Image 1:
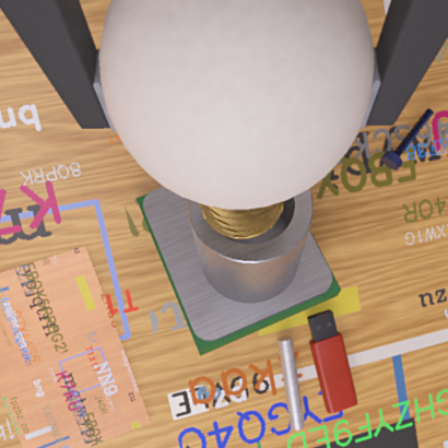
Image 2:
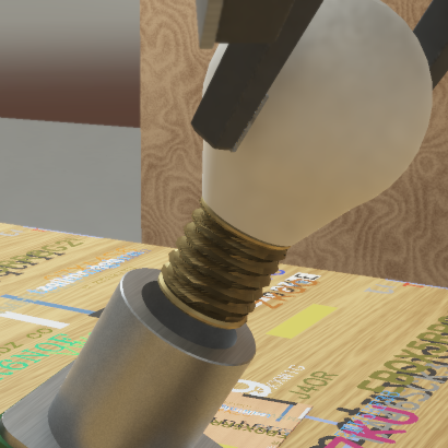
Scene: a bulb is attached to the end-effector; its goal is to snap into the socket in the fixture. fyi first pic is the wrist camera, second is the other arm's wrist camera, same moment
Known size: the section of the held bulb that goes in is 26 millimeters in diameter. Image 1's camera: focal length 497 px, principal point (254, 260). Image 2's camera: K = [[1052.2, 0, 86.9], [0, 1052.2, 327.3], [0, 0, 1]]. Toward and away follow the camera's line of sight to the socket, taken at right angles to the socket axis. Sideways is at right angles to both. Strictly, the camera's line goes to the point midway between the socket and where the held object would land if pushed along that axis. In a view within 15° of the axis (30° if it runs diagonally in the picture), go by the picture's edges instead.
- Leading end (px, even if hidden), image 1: (241, 201)
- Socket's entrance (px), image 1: (250, 203)
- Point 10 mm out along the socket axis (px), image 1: (251, 188)
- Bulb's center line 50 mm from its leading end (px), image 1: (238, 99)
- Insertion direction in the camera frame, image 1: [-0.02, 0.35, 0.94]
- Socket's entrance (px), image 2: (189, 313)
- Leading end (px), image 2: (200, 300)
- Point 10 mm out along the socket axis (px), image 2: (208, 283)
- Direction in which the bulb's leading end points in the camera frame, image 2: [-0.41, 0.79, 0.46]
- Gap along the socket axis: 3.4 mm
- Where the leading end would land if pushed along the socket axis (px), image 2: (194, 311)
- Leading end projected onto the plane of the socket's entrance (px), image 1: (242, 206)
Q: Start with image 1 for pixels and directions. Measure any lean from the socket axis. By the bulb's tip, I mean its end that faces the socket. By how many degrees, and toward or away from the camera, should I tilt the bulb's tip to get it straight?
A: 2 degrees, toward the camera.
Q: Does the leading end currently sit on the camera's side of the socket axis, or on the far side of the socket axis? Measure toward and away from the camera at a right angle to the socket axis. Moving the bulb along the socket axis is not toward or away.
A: Camera's side
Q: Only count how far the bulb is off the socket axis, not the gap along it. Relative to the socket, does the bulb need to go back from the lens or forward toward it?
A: Back from the lens, 1.0 mm.
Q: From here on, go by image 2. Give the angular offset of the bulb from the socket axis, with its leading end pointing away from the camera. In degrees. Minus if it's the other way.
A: -1
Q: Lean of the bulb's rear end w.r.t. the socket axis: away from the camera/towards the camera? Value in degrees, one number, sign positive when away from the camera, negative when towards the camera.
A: 1
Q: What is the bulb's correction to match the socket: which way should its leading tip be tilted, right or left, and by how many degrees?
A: Left, 2 degrees
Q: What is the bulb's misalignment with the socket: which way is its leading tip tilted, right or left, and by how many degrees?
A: Right, 2 degrees
